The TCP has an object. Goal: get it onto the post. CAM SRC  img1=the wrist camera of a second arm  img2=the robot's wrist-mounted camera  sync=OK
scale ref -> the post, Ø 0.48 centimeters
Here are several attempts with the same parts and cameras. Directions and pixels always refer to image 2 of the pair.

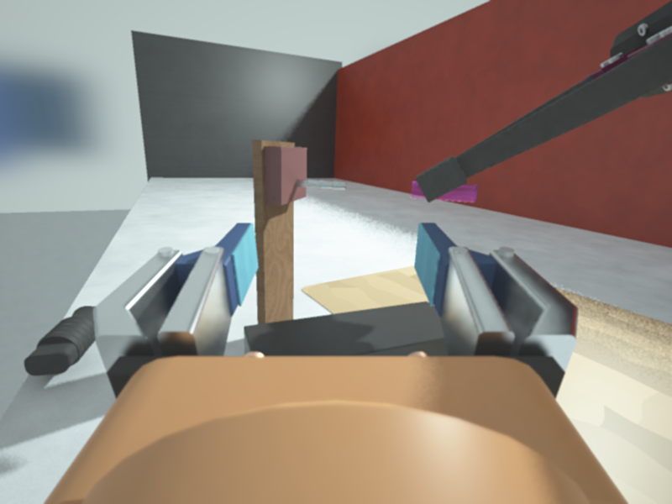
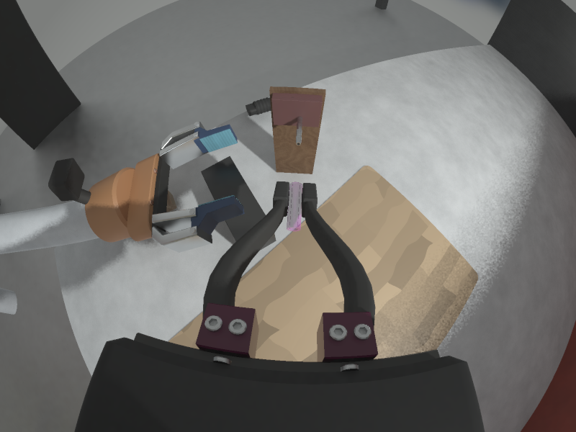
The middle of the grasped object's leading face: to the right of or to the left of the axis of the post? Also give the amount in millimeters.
0.0 mm
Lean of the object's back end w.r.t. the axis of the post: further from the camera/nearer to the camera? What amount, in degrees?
0°
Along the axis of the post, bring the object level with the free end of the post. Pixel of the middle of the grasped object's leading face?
[298, 144]

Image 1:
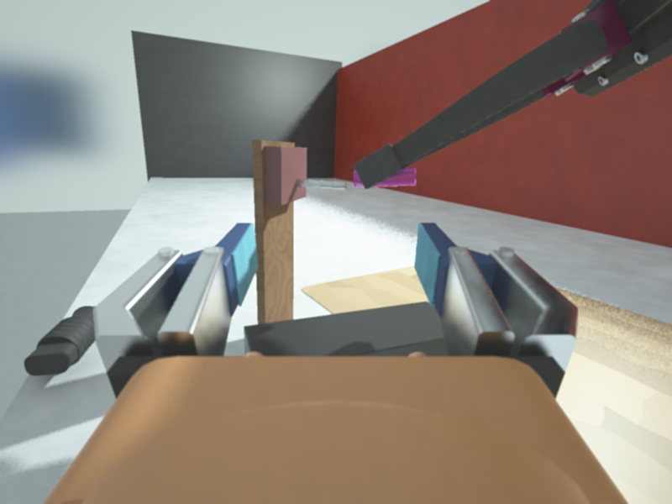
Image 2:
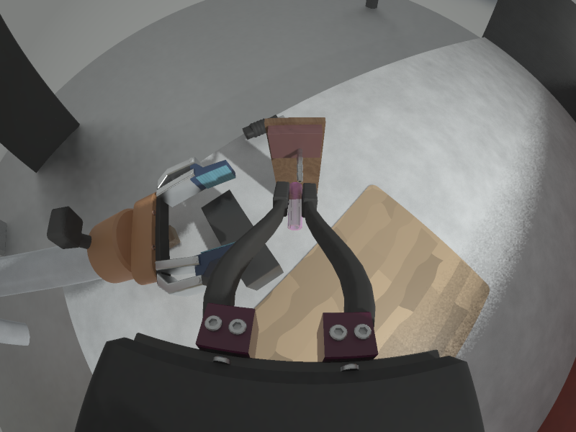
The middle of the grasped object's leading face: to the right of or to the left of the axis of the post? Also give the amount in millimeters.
Left, 3.1 mm
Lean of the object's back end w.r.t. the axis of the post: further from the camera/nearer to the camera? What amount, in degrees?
Nearer, 6°
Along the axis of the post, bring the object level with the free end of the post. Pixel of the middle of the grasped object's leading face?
[295, 178]

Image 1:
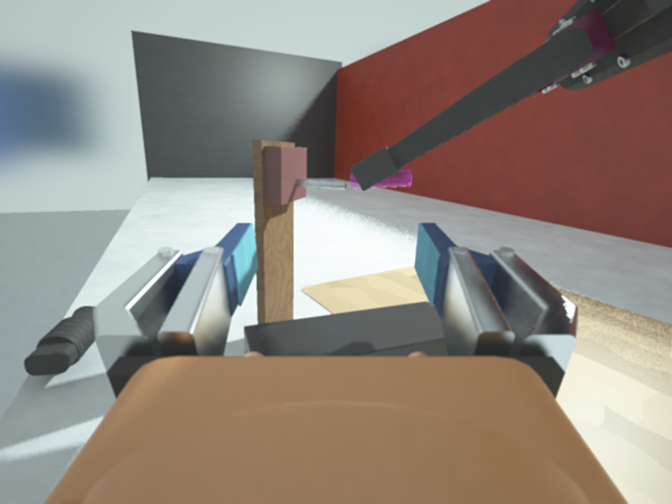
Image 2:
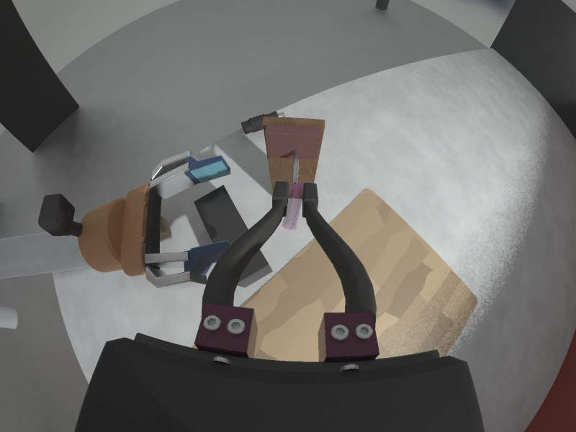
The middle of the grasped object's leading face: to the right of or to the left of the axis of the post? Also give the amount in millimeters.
Right, 2.7 mm
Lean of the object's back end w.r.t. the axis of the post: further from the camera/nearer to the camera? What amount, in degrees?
Nearer, 6°
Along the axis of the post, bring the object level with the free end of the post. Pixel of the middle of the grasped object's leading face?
[298, 181]

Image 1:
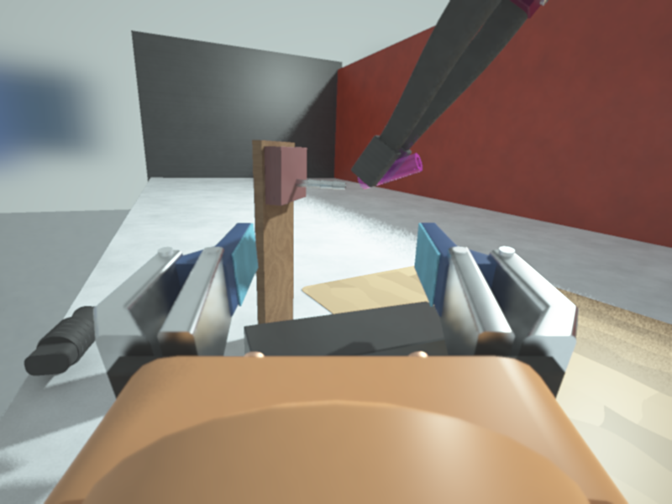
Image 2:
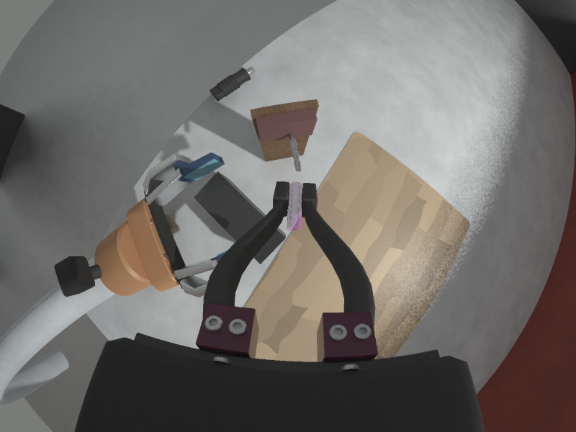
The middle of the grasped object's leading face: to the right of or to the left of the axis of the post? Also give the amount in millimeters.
Left, 3.7 mm
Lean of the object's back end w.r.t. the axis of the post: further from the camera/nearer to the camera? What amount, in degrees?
Nearer, 22°
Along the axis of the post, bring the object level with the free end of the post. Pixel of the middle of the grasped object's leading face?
[293, 171]

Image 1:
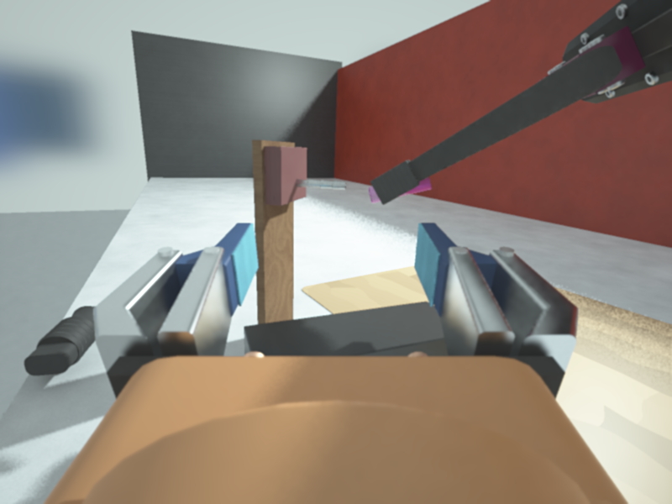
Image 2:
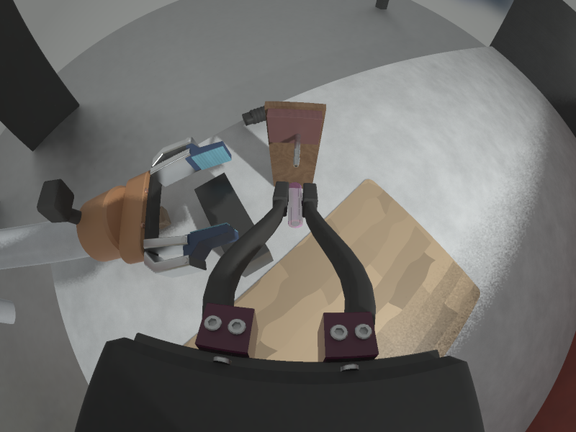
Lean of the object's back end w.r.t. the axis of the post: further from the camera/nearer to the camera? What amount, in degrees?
Nearer, 17°
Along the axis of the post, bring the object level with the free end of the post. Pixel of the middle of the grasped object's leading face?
[295, 169]
